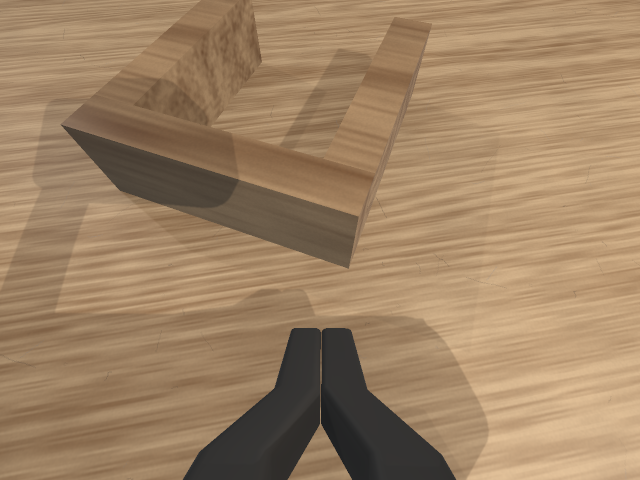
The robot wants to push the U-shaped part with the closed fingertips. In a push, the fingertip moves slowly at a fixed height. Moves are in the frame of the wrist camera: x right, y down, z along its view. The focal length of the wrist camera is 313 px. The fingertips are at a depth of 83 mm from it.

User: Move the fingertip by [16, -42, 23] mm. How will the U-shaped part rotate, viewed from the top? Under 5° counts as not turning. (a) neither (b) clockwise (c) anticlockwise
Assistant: c
